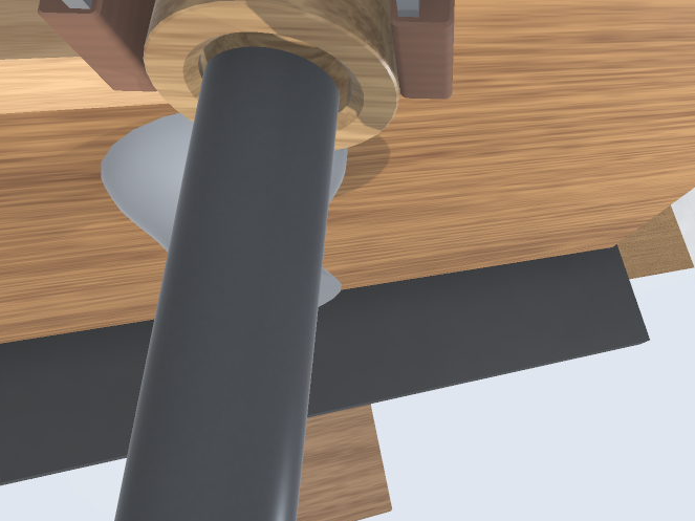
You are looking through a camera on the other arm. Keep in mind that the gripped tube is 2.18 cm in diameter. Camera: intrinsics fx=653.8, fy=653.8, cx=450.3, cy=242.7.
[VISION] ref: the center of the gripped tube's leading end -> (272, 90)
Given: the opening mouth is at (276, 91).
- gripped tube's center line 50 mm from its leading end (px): (227, 396)
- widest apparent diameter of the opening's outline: 158 px
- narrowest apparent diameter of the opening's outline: 86 px
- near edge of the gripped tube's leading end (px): (278, 49)
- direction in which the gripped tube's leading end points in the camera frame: [0.02, -0.92, 0.38]
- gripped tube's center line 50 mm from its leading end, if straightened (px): (226, 396)
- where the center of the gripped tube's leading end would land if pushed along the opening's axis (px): (273, 85)
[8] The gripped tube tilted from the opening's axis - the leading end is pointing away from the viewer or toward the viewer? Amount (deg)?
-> 0.0 degrees
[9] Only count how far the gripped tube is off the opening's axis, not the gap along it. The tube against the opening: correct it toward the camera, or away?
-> away
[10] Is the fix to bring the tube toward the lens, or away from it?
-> Away from the lens, 1.5 mm.
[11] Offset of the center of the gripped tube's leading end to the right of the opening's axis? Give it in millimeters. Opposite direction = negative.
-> -0.5
